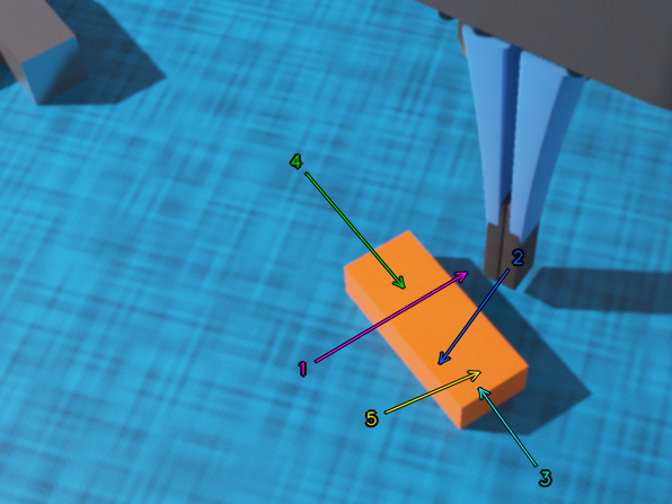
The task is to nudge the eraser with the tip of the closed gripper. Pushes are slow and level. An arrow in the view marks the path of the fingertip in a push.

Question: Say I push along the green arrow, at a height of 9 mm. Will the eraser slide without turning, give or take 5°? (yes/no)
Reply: yes
